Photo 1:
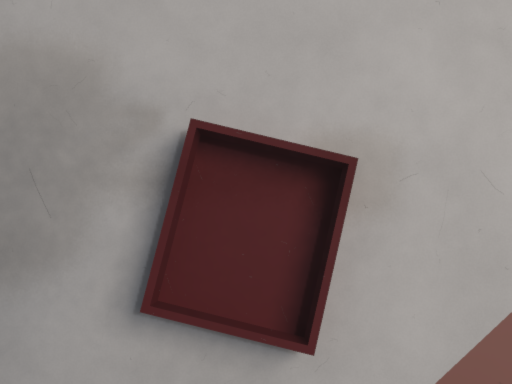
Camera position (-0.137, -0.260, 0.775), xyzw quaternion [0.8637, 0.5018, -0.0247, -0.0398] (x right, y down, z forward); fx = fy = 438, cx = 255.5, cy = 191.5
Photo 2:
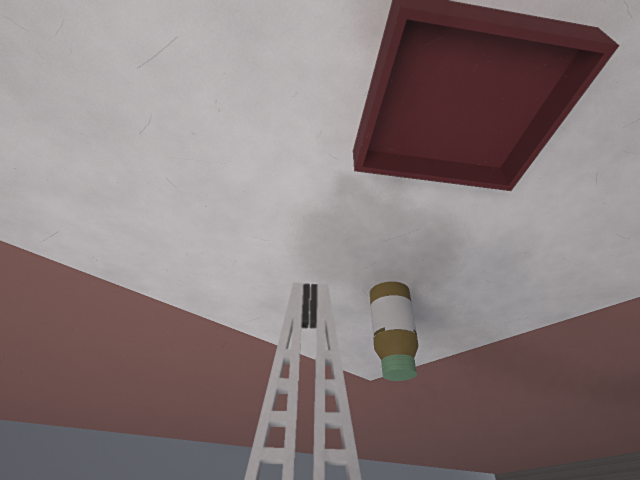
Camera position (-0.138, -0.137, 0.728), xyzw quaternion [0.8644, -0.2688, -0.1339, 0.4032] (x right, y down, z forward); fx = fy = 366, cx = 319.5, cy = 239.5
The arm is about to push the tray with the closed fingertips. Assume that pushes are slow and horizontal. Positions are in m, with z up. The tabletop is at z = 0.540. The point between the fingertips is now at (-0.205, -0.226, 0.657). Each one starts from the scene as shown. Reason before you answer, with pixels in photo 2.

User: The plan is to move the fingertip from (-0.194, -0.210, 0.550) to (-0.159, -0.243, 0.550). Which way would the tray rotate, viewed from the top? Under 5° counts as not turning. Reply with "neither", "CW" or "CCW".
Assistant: Center of mass: (460, 103)
Path: (316, 85) to (409, 99)
The line of the push goes through the center of mass.
That leaves almost no lever to turn it.
Answer: neither

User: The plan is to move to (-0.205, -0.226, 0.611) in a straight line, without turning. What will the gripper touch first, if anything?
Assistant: Path of the gripper's tip: (310, 287) to (313, 198)
Height above the table: 0.117 m to 0.071 m
Nothing is in the way.
Answer: Nothing
